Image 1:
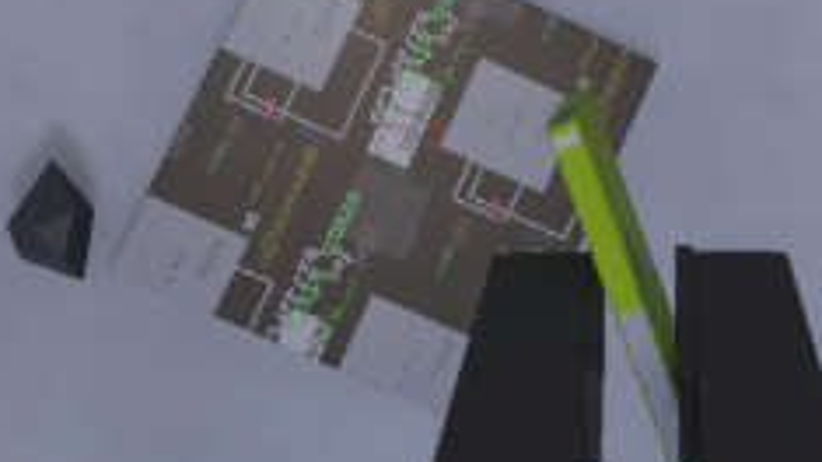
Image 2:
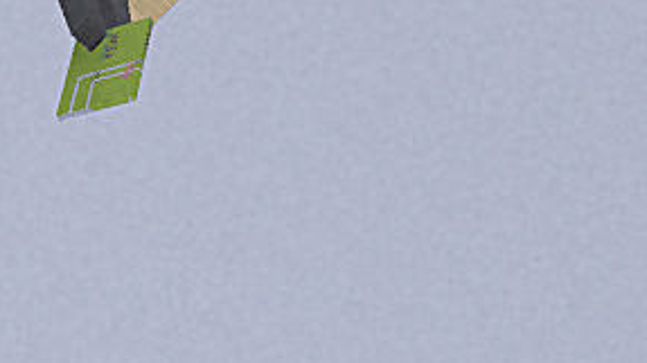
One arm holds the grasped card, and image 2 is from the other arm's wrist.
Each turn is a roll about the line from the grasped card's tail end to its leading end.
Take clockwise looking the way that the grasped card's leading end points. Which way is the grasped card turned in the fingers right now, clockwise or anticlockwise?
Anticlockwise
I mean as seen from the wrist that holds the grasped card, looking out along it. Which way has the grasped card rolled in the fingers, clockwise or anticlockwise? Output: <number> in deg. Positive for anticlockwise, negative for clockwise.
+21
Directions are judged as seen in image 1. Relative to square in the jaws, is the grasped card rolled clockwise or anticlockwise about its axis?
Anticlockwise
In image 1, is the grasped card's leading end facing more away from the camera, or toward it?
Away
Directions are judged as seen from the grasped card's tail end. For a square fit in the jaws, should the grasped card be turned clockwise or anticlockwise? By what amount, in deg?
21 deg clockwise
